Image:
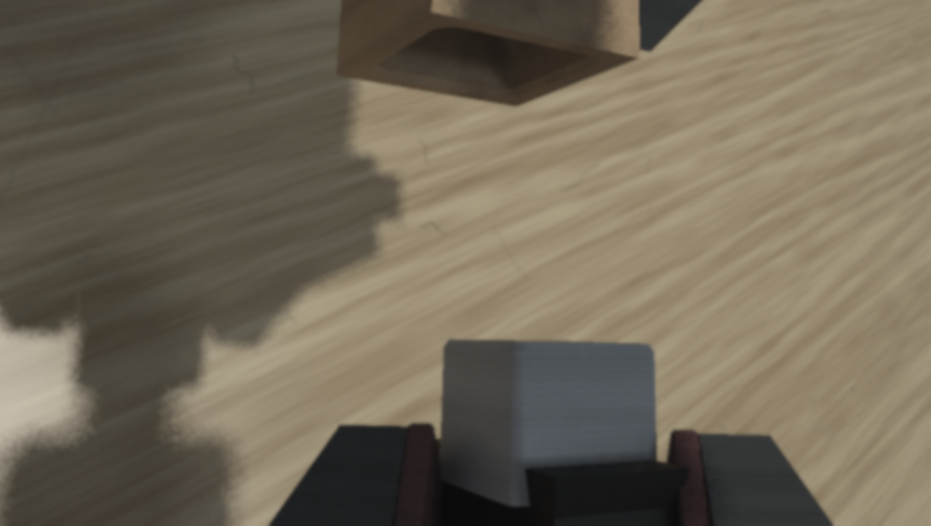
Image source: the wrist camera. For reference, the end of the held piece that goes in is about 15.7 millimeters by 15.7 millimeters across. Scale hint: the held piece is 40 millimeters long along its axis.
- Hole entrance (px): (481, 67)
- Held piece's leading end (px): (545, 341)
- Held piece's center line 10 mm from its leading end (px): (545, 449)
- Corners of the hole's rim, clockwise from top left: (371, 73), (446, 28), (598, 60), (508, 97)
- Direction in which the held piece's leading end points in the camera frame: [0.02, -0.97, 0.23]
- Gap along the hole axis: 26.1 mm
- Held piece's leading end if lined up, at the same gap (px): (475, 340)
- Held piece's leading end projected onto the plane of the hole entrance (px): (546, 85)

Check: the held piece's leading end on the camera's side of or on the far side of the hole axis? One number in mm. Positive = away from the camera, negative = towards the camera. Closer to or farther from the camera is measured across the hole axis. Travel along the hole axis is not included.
6.2

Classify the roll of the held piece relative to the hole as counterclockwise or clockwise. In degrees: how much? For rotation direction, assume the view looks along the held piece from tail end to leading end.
2° counterclockwise
